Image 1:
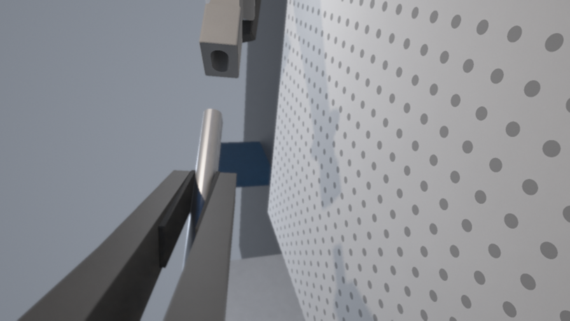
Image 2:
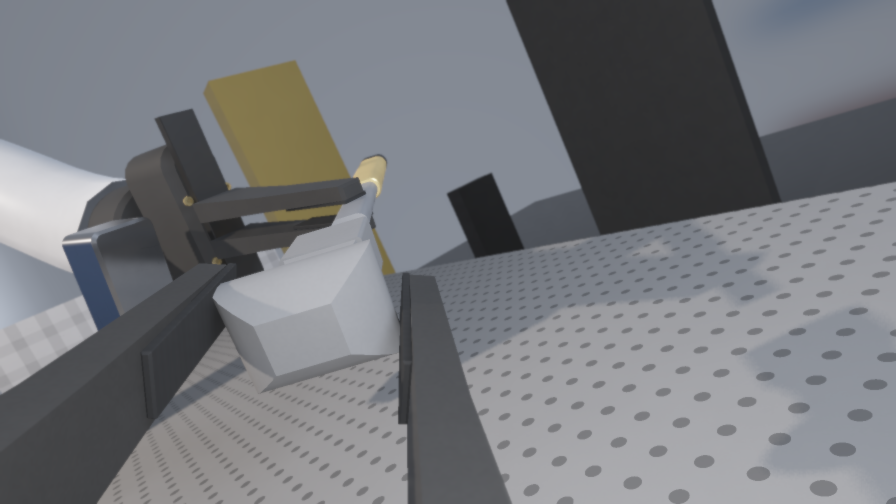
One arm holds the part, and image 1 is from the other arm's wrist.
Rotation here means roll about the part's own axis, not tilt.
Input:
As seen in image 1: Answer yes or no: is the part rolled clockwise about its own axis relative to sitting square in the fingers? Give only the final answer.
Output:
Yes

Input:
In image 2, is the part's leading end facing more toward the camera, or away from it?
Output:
Away

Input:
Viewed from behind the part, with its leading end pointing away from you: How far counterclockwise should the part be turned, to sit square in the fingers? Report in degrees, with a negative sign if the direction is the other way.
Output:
-21

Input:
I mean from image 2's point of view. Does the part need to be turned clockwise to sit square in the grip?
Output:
Yes
